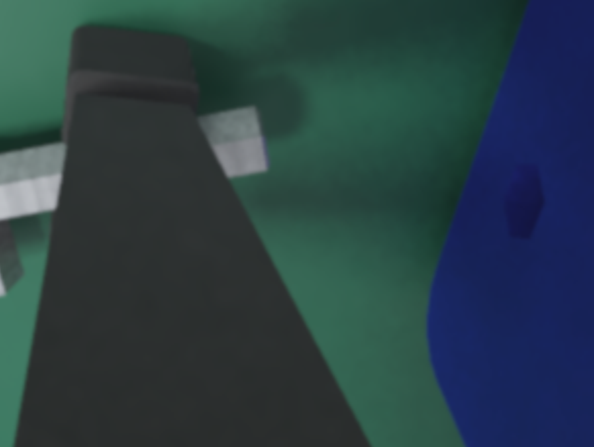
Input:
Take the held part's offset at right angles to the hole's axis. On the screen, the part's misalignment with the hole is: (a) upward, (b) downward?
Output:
(a) upward
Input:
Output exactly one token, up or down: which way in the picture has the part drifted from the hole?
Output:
up
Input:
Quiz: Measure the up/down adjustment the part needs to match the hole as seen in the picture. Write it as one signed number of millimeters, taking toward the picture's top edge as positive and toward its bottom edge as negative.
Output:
-4 mm
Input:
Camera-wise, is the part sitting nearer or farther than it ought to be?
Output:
farther
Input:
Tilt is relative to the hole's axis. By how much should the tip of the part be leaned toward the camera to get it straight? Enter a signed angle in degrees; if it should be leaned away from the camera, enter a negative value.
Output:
-10°
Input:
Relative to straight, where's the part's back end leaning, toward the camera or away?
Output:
It's leaning away from the camera.
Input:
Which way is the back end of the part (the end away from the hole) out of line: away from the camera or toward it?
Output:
Away from the camera
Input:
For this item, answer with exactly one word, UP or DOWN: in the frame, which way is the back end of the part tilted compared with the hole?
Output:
DOWN
